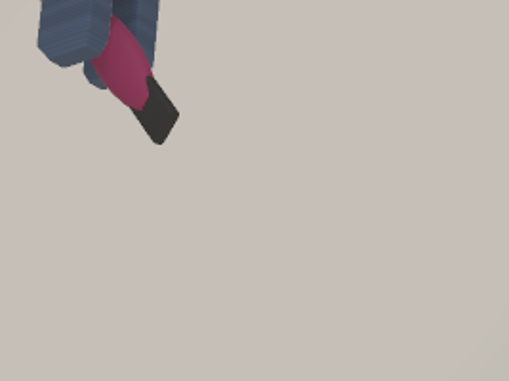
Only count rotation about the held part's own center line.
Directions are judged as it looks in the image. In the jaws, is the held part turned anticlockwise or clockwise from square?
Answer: anticlockwise

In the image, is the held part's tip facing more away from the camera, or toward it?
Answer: toward
